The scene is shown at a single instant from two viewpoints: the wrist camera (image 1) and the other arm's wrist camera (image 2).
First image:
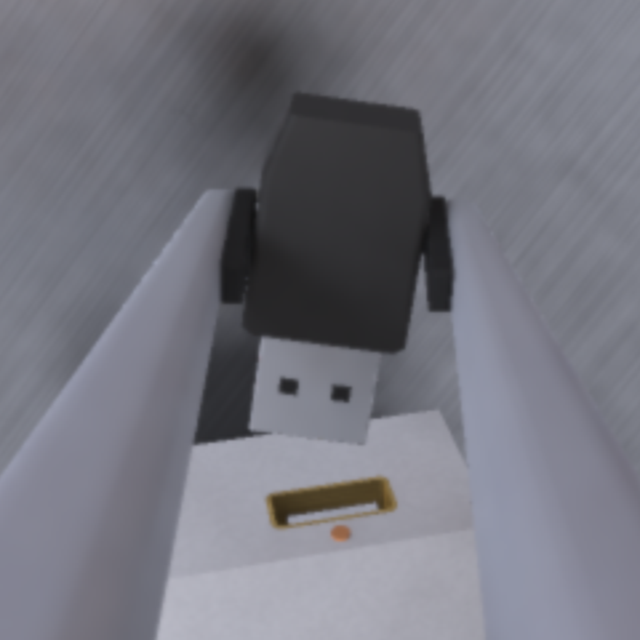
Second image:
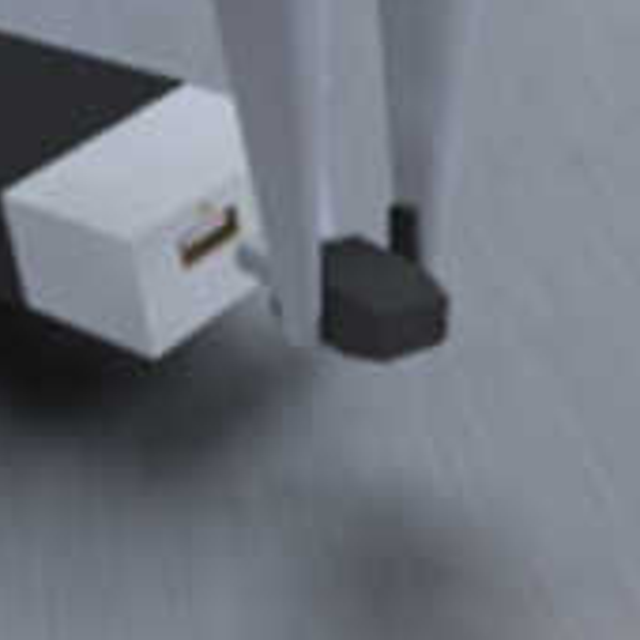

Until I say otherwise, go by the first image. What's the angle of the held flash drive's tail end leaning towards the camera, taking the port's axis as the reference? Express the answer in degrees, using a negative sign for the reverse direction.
-2
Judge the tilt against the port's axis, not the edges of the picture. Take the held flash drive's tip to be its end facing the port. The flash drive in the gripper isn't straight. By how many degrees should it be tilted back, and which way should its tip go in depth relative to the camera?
2°, tip away from the camera
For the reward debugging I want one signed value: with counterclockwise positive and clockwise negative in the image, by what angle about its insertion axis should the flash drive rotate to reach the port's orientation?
12°
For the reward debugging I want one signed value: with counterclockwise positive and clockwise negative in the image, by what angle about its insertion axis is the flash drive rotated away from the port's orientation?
-12°
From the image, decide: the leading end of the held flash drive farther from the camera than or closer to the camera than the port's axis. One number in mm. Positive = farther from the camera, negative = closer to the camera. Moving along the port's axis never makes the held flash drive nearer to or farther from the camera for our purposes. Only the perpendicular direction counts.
-1
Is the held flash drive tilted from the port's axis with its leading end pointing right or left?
left
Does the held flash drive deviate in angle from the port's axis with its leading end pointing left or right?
left
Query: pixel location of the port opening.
[331, 502]
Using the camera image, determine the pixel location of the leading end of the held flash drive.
[308, 427]
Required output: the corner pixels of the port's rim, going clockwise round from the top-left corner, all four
[269, 496], [383, 479], [393, 508], [276, 526]
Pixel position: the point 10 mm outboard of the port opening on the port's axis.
[327, 422]
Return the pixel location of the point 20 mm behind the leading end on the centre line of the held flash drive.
[335, 250]
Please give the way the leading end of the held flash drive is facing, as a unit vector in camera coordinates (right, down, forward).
[-0.14, 0.95, 0.29]
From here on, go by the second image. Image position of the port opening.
[209, 236]
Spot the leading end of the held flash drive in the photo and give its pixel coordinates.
[265, 244]
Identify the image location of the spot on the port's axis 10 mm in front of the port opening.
[256, 252]
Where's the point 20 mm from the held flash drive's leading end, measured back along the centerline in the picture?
[348, 291]
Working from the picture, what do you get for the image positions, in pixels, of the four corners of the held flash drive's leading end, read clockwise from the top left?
[234, 240], [296, 223], [294, 249], [233, 267]
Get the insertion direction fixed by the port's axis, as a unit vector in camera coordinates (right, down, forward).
[-0.73, -0.21, 0.65]
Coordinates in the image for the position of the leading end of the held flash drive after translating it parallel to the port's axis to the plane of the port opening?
[218, 229]
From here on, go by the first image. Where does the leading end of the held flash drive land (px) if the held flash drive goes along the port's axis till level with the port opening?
[312, 507]
